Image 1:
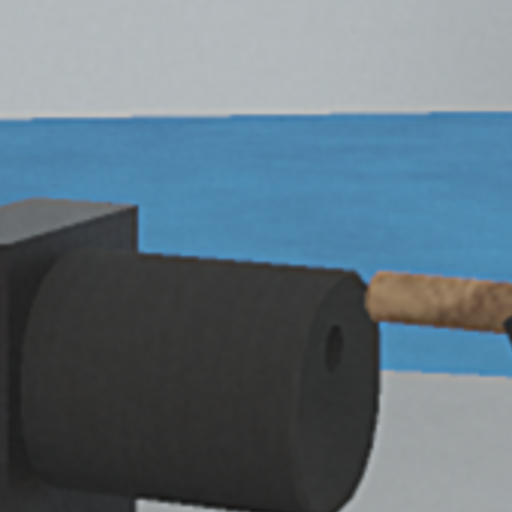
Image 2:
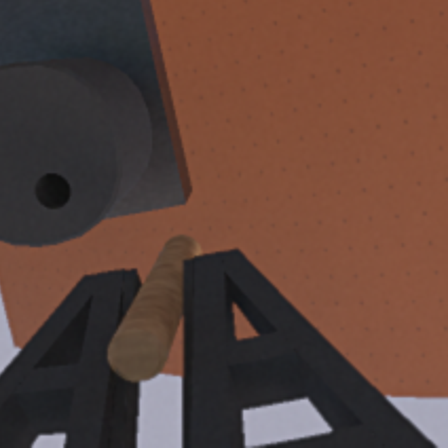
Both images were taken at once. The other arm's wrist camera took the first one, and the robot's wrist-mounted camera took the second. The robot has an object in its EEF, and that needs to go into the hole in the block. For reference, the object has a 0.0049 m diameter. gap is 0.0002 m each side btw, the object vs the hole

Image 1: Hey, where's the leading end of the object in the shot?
(372, 295)
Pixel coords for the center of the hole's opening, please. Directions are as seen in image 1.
(334, 349)
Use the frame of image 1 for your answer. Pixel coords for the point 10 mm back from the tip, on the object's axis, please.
(473, 305)
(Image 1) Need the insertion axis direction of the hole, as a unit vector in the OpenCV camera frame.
[-0.91, -0.08, 0.41]
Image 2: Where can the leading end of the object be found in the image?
(182, 252)
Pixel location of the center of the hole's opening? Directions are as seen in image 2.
(52, 191)
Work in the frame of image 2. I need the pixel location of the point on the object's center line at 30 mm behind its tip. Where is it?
(148, 330)
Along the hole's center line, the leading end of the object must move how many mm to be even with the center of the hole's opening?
10 mm
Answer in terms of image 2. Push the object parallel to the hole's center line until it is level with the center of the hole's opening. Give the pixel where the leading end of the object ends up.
(190, 233)
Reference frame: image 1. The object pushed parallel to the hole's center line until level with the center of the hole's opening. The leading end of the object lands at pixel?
(272, 286)
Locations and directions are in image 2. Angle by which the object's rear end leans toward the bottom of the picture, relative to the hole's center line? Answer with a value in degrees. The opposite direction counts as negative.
0
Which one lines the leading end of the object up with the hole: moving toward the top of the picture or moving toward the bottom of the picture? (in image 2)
up
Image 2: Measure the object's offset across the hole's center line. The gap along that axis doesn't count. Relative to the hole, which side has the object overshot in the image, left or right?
Right
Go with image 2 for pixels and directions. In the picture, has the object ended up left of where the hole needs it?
No
